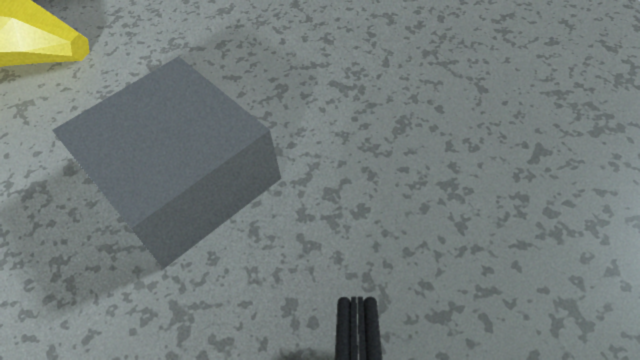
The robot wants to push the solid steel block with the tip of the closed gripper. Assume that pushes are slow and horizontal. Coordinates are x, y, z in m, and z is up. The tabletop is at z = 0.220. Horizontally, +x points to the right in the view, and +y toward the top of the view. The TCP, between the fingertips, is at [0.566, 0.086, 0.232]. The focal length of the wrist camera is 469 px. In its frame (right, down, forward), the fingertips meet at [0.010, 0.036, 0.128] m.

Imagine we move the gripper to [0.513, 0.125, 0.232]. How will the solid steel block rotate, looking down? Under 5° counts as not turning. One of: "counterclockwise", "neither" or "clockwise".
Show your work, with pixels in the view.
The push goes from [357, 311] to [190, 198].
In the view, it goes mostly left.
The center of mass is at [171, 155].
The push's line passes below the center of mass.
Pushing left, below the center of mass, turns it clockwise.
Answer: clockwise

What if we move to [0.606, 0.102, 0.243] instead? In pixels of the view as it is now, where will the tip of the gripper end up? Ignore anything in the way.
[498, 235]
